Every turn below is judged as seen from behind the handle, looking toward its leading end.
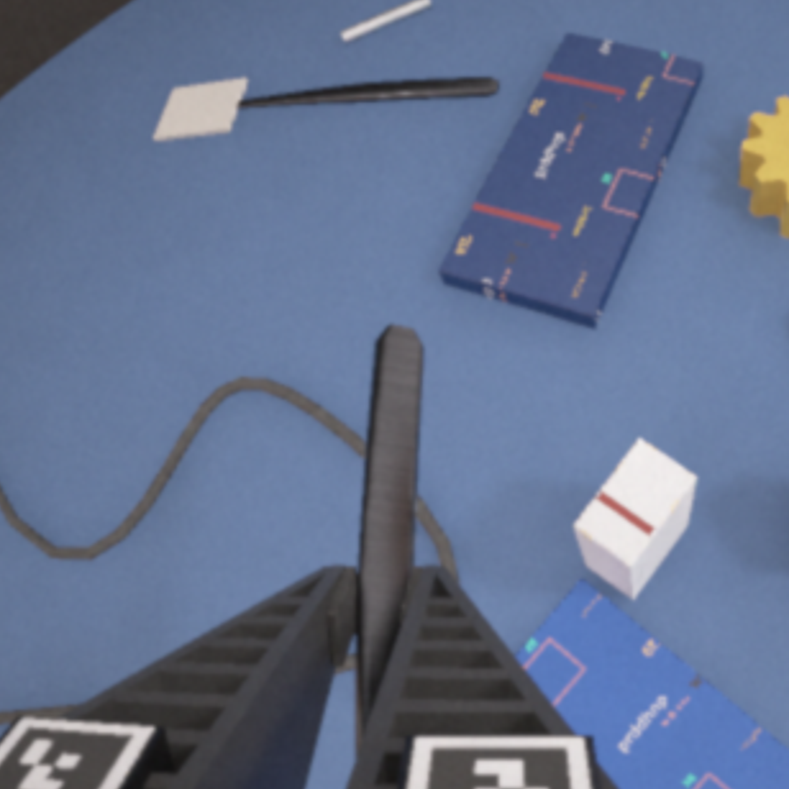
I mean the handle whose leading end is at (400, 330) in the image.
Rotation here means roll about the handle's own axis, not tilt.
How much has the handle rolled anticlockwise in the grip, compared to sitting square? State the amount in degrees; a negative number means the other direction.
-21
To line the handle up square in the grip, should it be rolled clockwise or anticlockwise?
Anticlockwise
